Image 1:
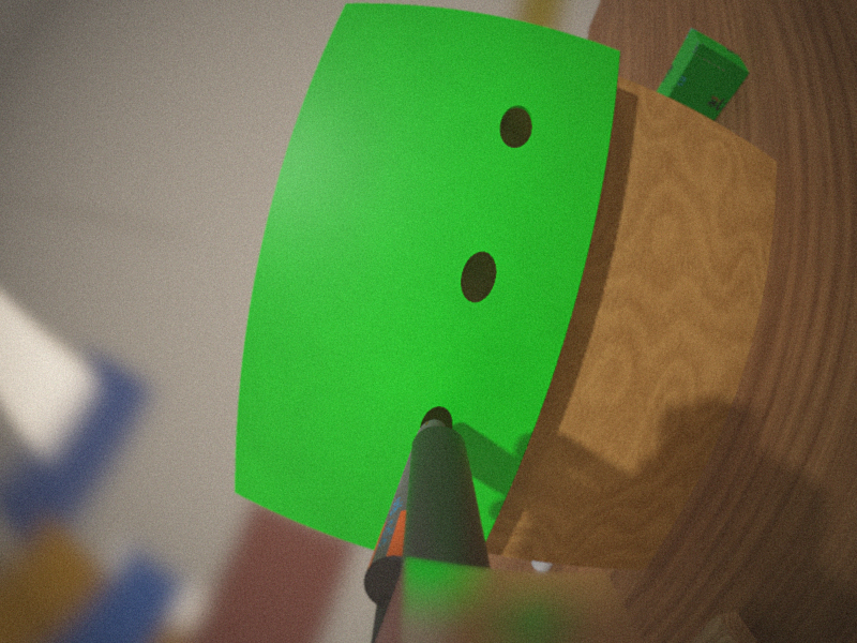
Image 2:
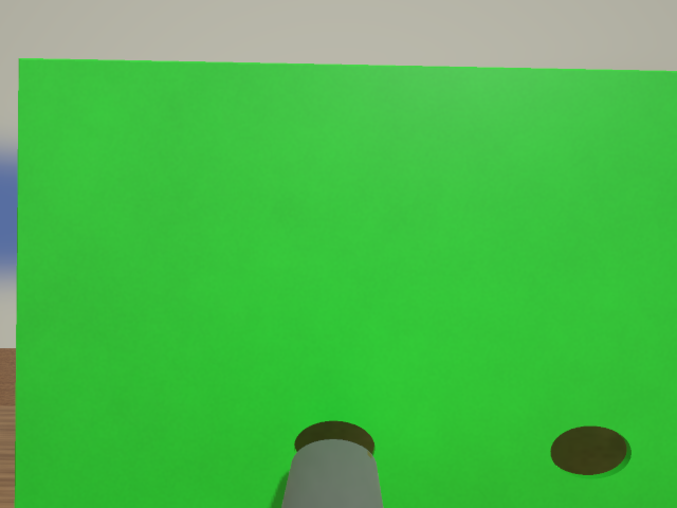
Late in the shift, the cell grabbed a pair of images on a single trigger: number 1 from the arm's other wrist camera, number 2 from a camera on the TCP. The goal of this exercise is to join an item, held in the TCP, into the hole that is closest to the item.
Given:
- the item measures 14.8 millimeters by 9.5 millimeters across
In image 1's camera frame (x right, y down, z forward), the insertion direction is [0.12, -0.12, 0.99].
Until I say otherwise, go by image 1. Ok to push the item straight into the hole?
Yes. It's lined up and straight, so push it straight in.
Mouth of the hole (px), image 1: (436, 428)
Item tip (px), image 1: (431, 442)
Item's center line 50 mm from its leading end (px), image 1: (398, 564)
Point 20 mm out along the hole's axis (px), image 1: (428, 457)
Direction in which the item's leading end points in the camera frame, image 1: [0.12, -0.12, 0.99]
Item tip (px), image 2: (333, 466)
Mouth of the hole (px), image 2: (334, 447)
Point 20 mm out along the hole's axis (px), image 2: (333, 492)
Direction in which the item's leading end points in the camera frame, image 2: [0.00, -0.02, 1.00]
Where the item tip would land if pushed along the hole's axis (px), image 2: (334, 445)
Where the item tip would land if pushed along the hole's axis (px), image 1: (435, 428)
